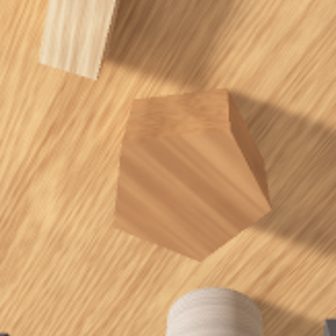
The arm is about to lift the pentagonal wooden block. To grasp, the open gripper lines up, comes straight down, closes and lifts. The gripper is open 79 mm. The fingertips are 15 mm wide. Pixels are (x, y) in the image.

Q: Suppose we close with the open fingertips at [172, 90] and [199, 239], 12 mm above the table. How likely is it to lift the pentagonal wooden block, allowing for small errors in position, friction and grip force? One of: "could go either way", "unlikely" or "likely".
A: likely
